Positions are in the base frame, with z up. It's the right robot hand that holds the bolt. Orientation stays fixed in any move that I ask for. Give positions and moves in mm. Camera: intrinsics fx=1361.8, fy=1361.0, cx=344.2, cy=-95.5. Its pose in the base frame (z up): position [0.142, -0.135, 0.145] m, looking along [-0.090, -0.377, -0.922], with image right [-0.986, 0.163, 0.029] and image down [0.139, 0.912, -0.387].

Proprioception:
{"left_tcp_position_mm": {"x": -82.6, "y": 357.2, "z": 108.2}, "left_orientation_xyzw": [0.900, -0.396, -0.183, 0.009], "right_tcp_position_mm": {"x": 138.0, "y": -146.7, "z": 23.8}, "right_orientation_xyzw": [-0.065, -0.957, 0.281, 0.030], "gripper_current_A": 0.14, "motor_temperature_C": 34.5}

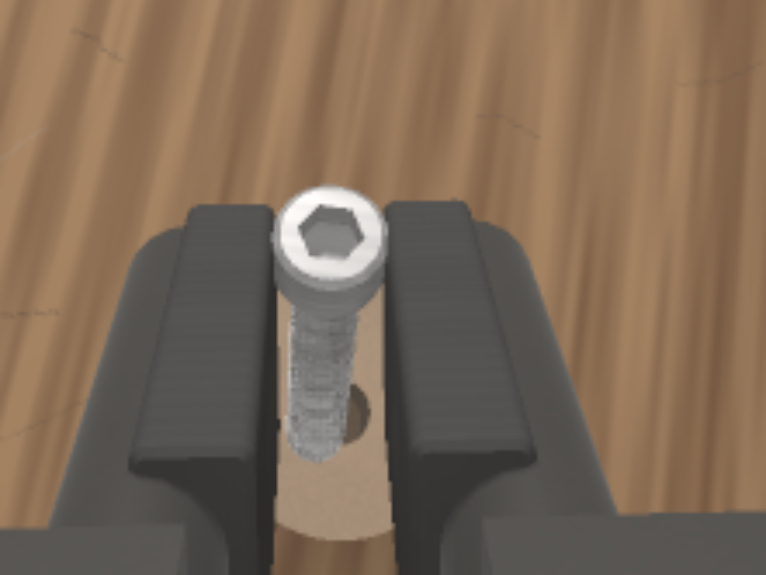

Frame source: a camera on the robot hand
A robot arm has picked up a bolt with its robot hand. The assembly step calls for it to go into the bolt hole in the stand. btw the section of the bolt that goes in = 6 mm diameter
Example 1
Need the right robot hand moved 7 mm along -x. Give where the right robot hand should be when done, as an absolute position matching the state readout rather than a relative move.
{"x": 131.0, "y": -146.7, "z": 23.8}
